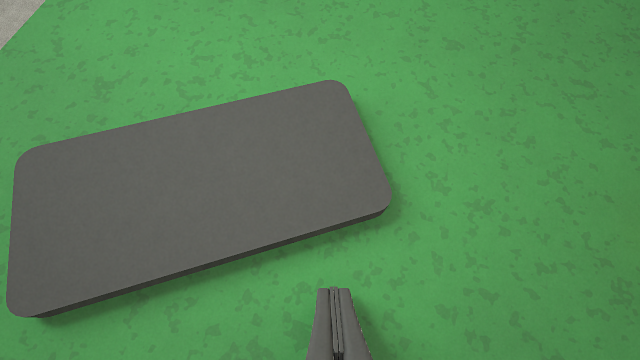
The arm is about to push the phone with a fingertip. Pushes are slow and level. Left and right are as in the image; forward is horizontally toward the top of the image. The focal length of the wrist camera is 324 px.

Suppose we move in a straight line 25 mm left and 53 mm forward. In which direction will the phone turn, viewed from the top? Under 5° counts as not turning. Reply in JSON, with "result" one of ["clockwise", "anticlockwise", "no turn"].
{"result": "anticlockwise"}
